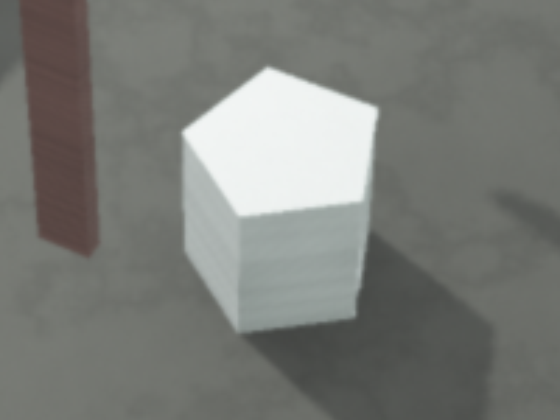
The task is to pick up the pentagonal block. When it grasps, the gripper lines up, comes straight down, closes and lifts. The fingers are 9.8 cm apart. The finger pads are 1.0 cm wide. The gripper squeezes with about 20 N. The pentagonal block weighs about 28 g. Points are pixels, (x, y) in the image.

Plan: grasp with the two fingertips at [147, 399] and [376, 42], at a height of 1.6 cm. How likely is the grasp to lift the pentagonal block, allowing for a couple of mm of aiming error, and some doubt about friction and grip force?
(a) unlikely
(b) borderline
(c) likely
c
